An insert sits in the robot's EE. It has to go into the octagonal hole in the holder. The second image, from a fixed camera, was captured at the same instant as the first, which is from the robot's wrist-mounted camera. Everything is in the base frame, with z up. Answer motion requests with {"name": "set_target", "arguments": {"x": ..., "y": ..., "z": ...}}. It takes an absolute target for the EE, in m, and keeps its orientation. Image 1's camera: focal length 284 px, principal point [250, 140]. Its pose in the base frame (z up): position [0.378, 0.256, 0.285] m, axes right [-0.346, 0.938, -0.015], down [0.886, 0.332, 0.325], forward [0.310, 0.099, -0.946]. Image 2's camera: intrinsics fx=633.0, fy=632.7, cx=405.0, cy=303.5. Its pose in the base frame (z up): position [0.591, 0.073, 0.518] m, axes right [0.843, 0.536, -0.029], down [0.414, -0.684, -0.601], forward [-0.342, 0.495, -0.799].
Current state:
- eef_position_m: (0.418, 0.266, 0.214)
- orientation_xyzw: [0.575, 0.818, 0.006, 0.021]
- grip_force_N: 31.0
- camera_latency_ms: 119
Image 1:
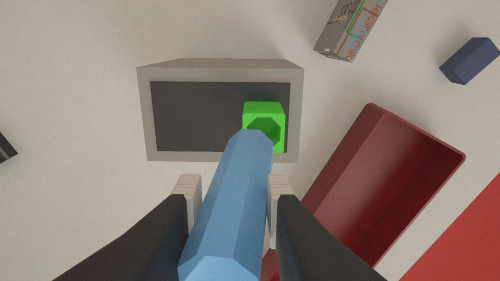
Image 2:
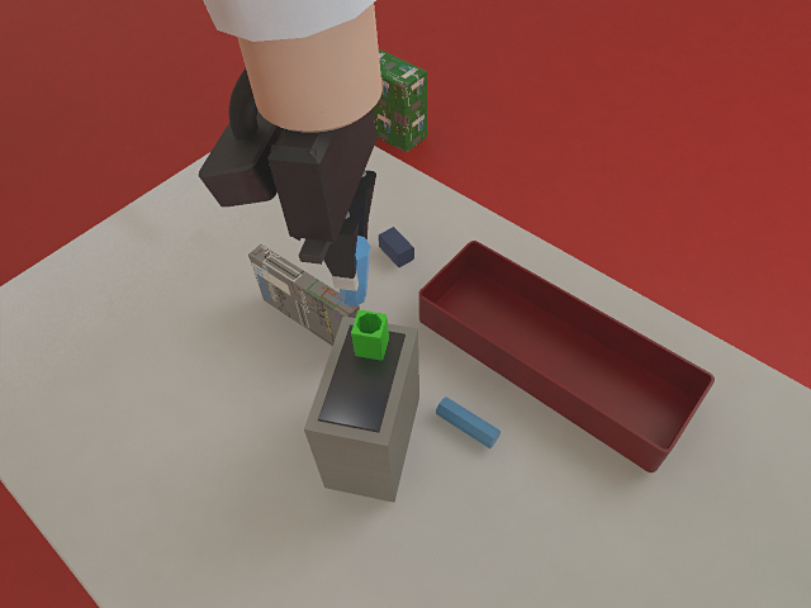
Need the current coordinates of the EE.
(0.418, 0.266, 0.214)
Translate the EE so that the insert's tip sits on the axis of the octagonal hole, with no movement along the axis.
{"name": "set_target", "arguments": {"x": 0.422, "y": 0.274, "z": 0.214}}
